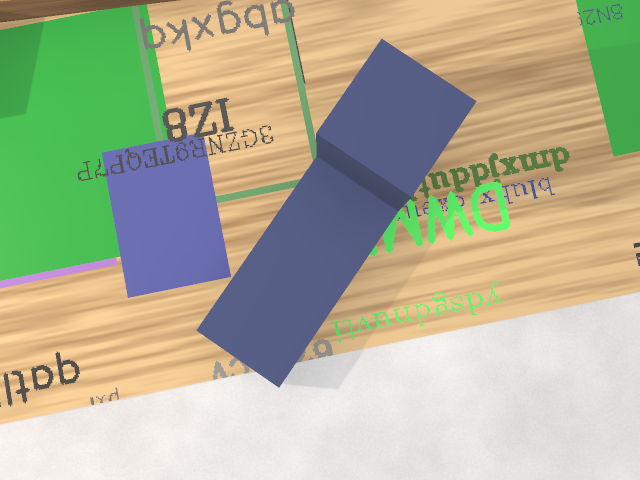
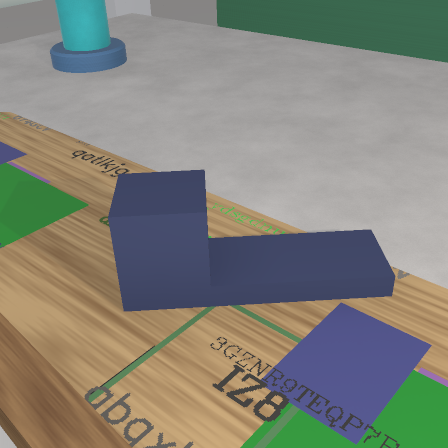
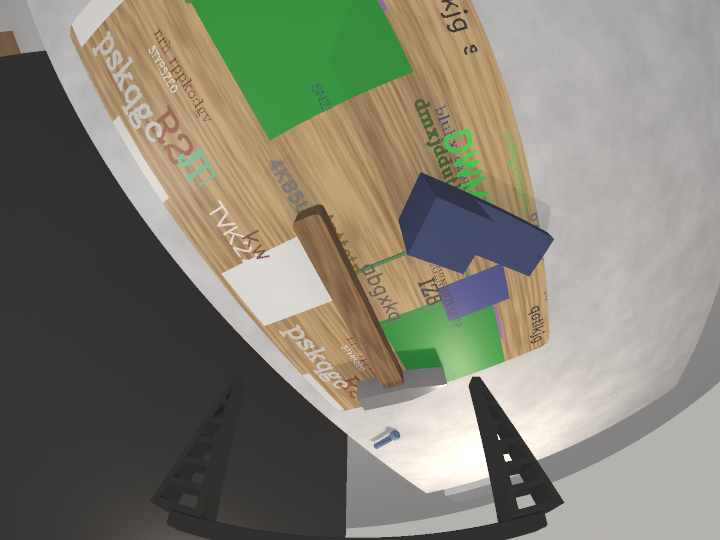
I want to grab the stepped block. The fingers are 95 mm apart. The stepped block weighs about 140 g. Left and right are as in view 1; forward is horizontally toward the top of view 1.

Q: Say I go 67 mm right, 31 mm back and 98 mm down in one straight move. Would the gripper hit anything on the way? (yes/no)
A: no
